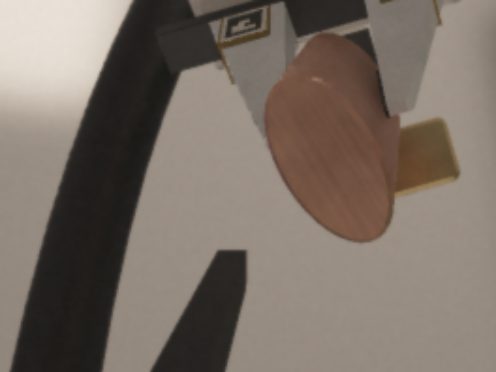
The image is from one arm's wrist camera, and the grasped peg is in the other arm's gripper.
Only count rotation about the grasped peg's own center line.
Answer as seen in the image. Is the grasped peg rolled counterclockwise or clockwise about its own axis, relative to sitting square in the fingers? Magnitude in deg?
17.4° counterclockwise
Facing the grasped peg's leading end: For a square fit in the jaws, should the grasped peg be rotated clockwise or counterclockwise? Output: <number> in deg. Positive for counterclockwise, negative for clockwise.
-17.4
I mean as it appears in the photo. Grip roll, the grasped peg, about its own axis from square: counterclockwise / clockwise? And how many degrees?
17.4° counterclockwise
